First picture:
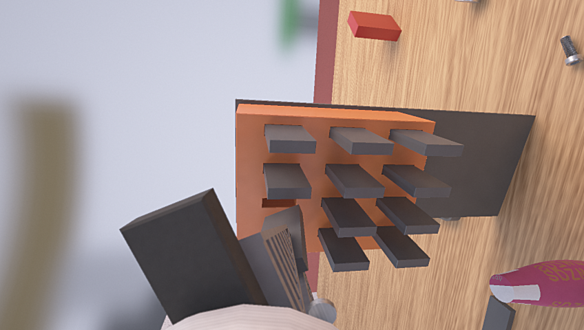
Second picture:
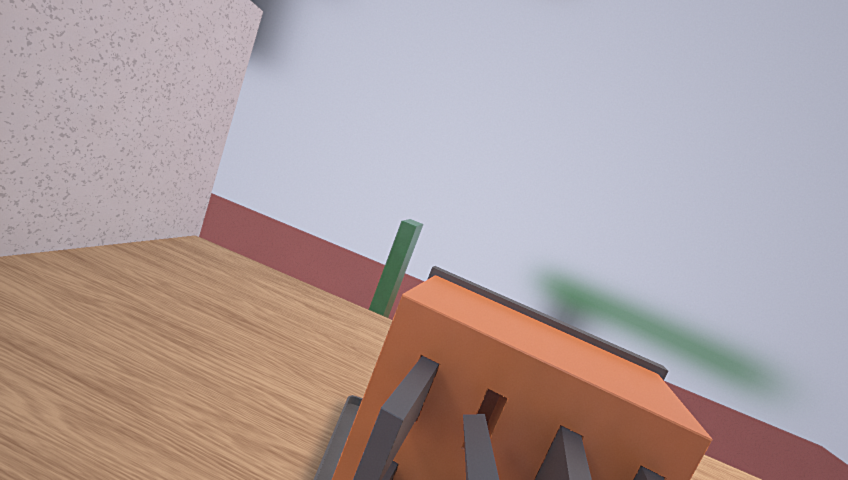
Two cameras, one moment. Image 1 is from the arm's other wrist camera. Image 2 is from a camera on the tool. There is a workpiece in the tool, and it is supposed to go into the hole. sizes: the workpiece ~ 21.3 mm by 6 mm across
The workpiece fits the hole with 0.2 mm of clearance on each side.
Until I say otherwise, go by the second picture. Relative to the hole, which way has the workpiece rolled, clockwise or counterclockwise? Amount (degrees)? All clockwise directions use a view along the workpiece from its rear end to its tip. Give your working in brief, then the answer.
Across its tip, its midline runs from [464, 453] to [486, 452]
Matched to the hole, that would run from [465, 448] to [485, 457]
So it's rolled about 25° counterclockwise
Final answer: counterclockwise, 25°
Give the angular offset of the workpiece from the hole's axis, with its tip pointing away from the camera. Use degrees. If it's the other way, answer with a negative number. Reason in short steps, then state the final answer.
Tip at [475, 453]
10 mm back along its center line: [478, 474]
If it were straight, that would be at [470, 476]
The difference has a component of 5.0 px towards the camera
At about 3.7 px/mm, that's 5.0 / 3.7 = 1.4 mm
Its rear end leans asin(1.4 / 10) = 8° that way, so its tip points away from the camera
Final answer: 8
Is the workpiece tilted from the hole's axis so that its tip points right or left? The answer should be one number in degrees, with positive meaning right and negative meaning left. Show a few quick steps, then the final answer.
Tip at [475, 453]
10 mm back along its center line: [478, 474]
If it were straight, that would be at [470, 476]
The difference has a component of 7.5 px right
At about 4.15 px/mm, that's 7.5 / 4.15 = 1.8 mm
Its rear end leans asin(1.8 / 10) = 10° that way, so its tip points left
Final answer: -10
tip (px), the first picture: [283, 215]
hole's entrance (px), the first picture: [279, 202]
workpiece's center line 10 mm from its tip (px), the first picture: [283, 221]
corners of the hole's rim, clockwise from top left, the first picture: [262, 198], [296, 198], [296, 207], [262, 207]
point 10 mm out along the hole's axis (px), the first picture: [281, 210]
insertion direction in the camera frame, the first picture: [-0.16, -0.34, 0.93]
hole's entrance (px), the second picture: [484, 423]
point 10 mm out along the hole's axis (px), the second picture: [480, 442]
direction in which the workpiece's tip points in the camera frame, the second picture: [0.06, 0.04, 1.00]
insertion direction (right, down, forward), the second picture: [0.27, -0.05, 0.96]
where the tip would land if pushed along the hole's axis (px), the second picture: [482, 425]
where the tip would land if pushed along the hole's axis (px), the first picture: [280, 203]
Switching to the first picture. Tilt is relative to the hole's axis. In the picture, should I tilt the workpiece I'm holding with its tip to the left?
Yes
